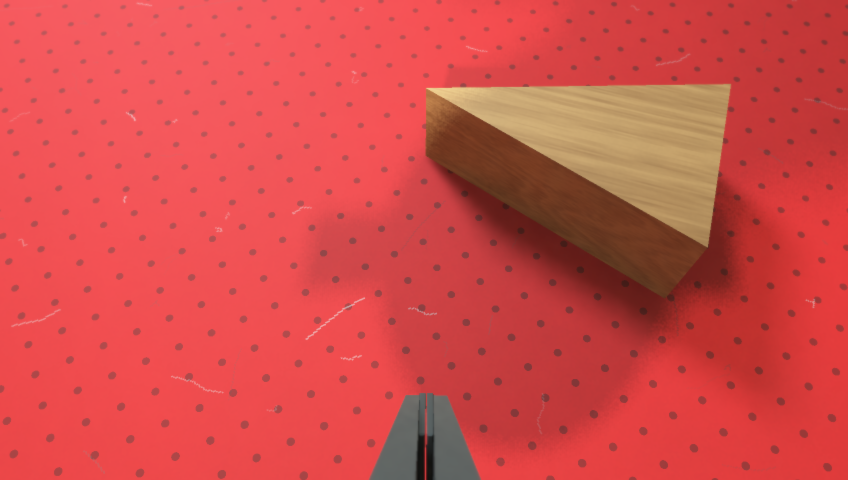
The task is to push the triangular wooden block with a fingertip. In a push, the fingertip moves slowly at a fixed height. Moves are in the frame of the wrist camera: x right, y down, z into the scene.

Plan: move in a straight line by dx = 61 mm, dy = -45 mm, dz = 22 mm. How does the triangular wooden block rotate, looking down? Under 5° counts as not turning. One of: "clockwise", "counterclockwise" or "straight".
counterclockwise
